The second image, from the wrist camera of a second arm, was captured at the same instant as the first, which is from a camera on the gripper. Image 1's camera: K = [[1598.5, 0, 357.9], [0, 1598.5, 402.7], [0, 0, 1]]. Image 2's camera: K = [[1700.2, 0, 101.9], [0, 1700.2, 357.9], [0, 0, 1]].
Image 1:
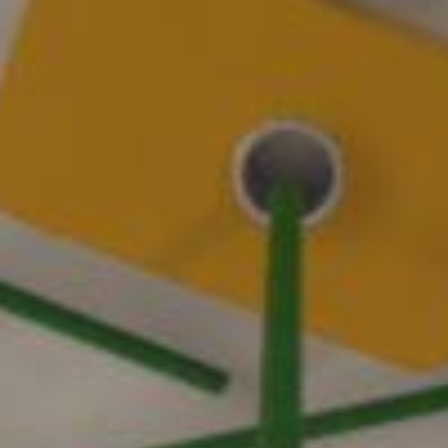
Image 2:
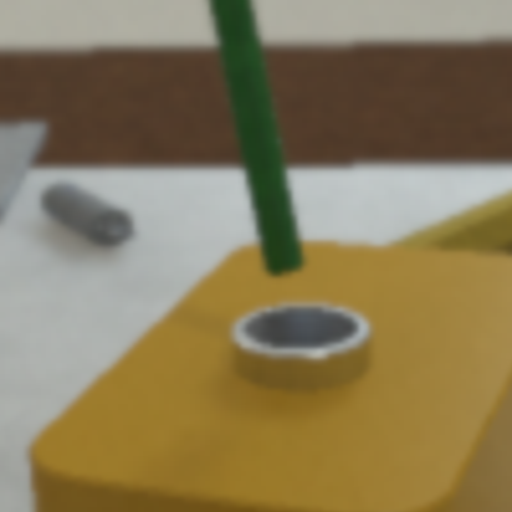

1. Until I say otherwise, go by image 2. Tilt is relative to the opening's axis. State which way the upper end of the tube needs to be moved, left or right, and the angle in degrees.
Right, 9 degrees
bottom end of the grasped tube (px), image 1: (285, 197)
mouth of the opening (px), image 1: (287, 175)
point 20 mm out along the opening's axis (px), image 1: (284, 198)
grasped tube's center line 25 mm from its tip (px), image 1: (284, 255)
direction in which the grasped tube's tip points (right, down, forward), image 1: [-0.03, -0.46, 0.89]
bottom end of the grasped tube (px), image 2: (284, 267)
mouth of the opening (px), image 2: (300, 327)
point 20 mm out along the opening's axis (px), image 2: (298, 182)
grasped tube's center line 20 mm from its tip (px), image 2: (255, 122)
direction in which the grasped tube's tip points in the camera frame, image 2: [0.23, 0.89, 0.39]
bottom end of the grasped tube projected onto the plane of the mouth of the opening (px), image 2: (286, 328)
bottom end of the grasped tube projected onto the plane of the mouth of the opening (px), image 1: (287, 187)
